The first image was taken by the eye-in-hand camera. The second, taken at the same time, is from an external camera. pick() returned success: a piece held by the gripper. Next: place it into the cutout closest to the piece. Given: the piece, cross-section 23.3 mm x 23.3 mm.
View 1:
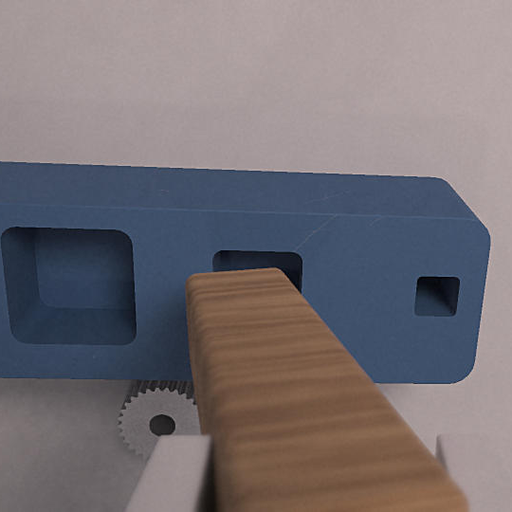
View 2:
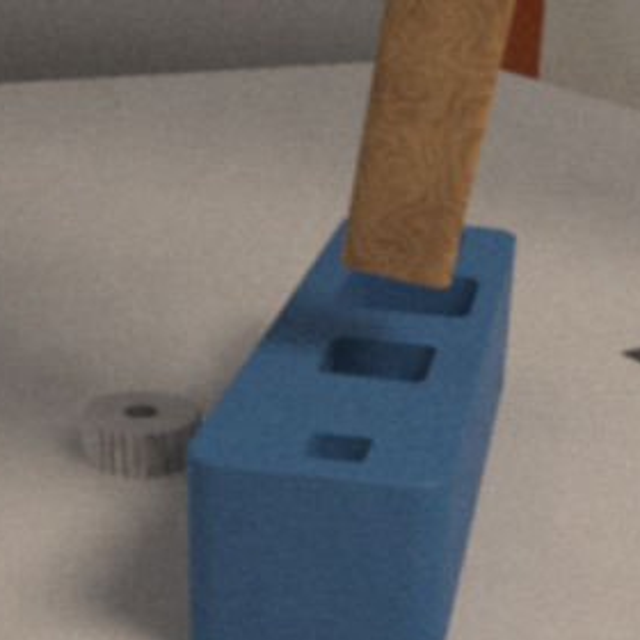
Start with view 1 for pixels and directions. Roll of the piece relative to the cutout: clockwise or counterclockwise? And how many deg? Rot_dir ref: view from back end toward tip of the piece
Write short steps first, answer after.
Across its tip, its midline runs from x=187, y=323 to x=286, y=314
Matched to the cutout, that would run from x=187, y=320 to x=286, y=316
So it's rolled about 3° counterclockwise
=> 3° counterclockwise

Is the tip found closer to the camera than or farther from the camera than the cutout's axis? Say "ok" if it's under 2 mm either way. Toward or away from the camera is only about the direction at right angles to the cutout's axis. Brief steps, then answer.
View 1: tip at x=237, y=318, cutout at x=257, y=292
View 2: tip at x=399, y=252, cutout at x=378, y=358
Let g be the gap along the axis, d the offset away from view 1's camera, and s the offset to the right in view 1
s ≈ -4.0 mm
In view 1 it looks 6.6 mm out along the axis: 0.39 g + 0.92 d + 0.02 s = 6.6
In view 2 it looks 22.7 mm out along the axis: 0.94 g + 0.08 d - 0.34 s = 22.7
Solving: g = 22.9 mm, d = -2.5 mm
=> Closer

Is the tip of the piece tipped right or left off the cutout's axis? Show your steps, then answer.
Tip at x=237, y=318
50 mm back along its center line: x=271, y=400
If it were straight, that would be at x=218, y=444
The difference has a component of 46.9 px right
At about 5.93 px/mm, that's 46.9 / 5.93 = 7.9 mm
Its back end leans asin(7.9 / 50) = 9° that way, so its tip points left
=> Left

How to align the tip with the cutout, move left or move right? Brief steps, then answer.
Tip at x=237, y=318, cutout at x=257, y=292
Gap along the axis ≈ 23.0 mm
Pushed straight in, it lands at x=243, y=281
Its miss has a component of 15.1 px left
Scale that way ≈ 3.78 px/mm
Offset = 15.1 / 3.78 = 4.0 mm
=> Right

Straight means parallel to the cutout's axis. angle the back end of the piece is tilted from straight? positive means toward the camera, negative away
+10°
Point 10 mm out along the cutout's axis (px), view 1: x=255, y=307
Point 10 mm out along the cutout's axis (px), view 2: x=380, y=314
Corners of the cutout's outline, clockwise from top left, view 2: x=334, y=335, x=438, y=346, x=424, y=383, x=314, y=372
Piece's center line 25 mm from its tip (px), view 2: x=421, y=143
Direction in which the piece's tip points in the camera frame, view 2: [-0.21, 0.76, 0.61]
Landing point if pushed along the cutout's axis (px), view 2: x=394, y=354

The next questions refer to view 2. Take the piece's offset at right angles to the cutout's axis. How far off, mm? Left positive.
-3.5 mm

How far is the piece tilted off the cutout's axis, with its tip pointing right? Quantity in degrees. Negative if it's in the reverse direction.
-8

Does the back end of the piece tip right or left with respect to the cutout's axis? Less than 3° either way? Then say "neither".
Right
